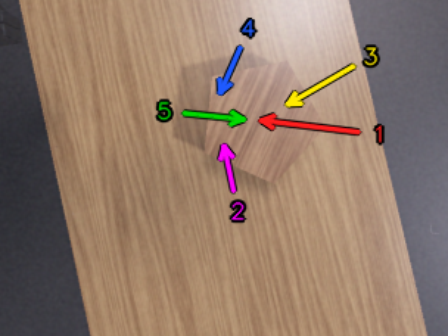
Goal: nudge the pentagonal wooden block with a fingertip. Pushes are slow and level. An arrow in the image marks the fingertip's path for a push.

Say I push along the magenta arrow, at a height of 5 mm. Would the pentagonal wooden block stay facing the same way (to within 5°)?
No.

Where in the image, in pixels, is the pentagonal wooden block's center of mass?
(260, 120)

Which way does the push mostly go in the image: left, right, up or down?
up

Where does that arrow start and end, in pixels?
From (233, 190) to (224, 146)
